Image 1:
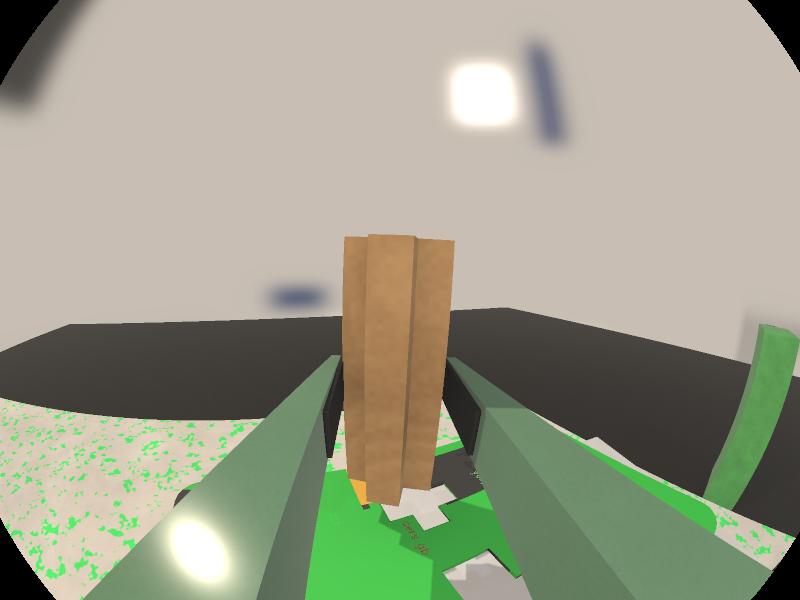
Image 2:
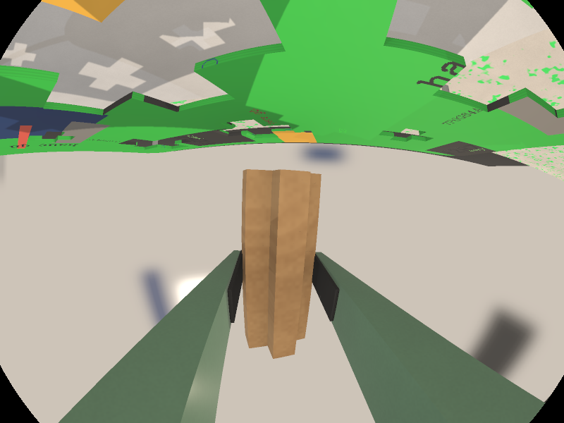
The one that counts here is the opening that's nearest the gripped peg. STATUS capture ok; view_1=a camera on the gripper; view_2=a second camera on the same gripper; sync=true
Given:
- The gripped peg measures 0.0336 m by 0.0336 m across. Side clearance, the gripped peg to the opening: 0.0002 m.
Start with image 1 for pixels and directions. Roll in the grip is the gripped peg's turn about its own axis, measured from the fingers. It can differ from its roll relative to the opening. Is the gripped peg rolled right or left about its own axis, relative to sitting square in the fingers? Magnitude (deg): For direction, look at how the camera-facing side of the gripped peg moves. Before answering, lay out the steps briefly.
Across its tip, its midline runs from x=352, y=469 to x=430, y=480
Square in the fingers, that would run from x=350, y=475 to x=430, y=474
So it's rolled about 14° left
Final answer: 14° left

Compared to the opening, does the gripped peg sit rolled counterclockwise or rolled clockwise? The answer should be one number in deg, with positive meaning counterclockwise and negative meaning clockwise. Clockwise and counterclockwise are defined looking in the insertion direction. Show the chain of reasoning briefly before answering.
Across its tip, its midline runs from x=352, y=469 to x=430, y=480
Matched to the opening, that would run from x=351, y=484 to x=426, y=466
So it's rolled about 33° clockwise
Final answer: -33

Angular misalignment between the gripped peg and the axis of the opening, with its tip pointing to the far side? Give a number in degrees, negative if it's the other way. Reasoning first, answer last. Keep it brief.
If it were straight, the gripped peg would be seen about 47° from end-on
It's seen about 46° from end-on
Its back end leans 47 - 46 = 1° to the near side, so its tip points to the far side
Final answer: 1

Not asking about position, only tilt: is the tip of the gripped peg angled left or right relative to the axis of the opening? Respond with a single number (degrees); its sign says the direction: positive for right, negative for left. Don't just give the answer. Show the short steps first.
Tip at x=390, y=475
50 mm back along its center line: x=395, y=369
If it were straight, that would be at x=391, y=368
The difference has a component of 3.6 px right
At about 2.9 px/mm, that's 3.6 / 2.9 = 1.2 mm
Its back end leans asin(1.2 / 50) = 1° that way, so its tip points left
Final answer: -1

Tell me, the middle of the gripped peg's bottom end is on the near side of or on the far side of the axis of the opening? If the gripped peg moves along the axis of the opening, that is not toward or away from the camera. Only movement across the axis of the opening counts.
Near side

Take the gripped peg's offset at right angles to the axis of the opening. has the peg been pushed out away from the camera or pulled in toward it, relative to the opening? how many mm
pulled in toward the camera, 3.6 mm
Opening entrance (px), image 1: x=419, y=500
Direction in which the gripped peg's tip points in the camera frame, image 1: [-0.05, 0.99, 0.15]
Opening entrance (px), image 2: x=253, y=130
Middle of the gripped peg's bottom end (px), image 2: x=281, y=171
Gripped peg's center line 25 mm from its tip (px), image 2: x=279, y=226
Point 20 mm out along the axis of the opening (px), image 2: x=252, y=173
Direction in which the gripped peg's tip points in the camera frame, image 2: [0.05, -0.99, -0.15]
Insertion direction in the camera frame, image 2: [0.03, -0.98, -0.18]
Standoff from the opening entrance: 19.0 mm
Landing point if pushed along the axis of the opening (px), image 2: x=283, y=130
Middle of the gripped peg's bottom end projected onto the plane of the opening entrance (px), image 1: x=390, y=504

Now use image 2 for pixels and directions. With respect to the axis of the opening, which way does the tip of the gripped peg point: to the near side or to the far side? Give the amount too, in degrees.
1° to the far side

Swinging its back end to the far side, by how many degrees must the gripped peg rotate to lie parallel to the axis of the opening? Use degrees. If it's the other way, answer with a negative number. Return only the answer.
1

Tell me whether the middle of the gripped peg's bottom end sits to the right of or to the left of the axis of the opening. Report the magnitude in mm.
13.4 mm right

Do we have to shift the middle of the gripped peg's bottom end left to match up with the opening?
Yes
